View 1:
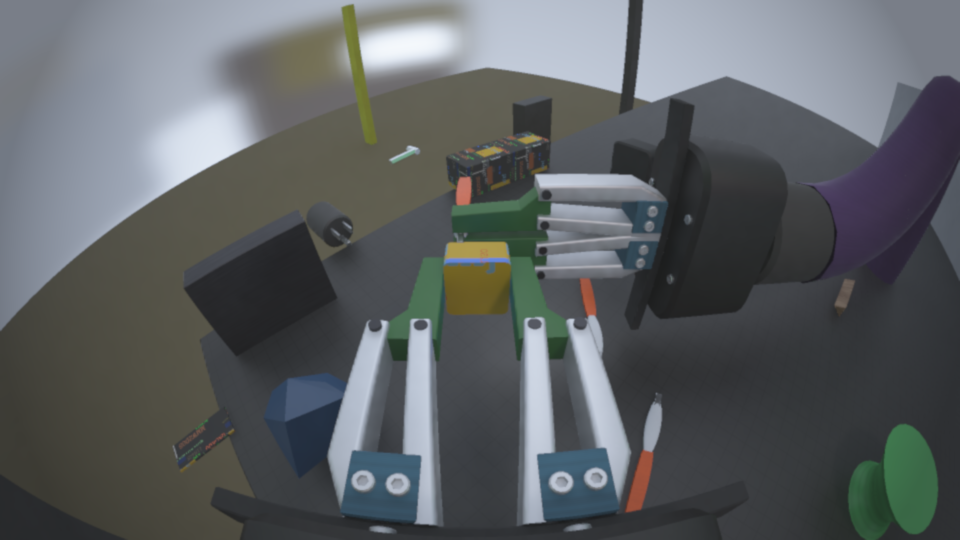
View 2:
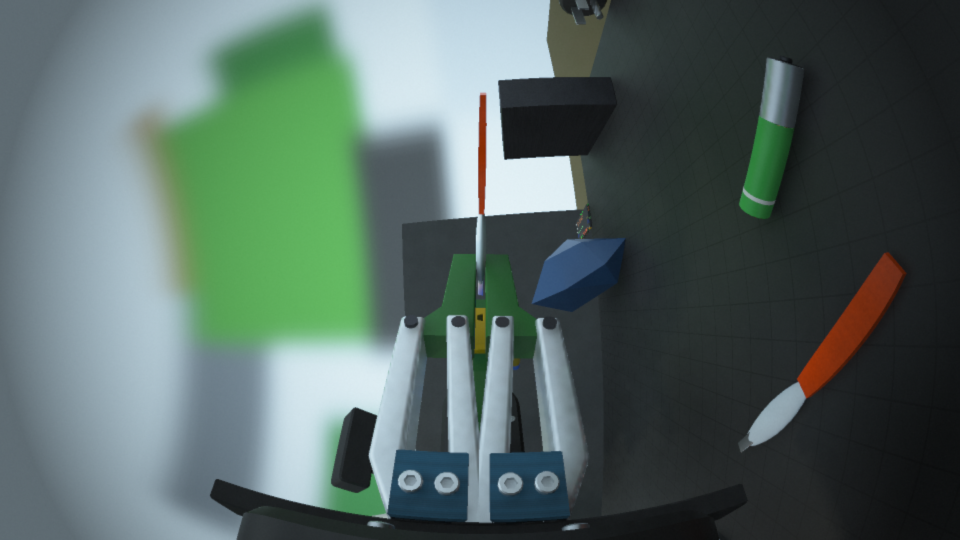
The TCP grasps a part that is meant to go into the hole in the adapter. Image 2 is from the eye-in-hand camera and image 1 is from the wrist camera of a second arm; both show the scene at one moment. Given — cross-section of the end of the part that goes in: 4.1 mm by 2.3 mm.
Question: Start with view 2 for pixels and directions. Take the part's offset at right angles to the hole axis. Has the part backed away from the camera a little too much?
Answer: Yes
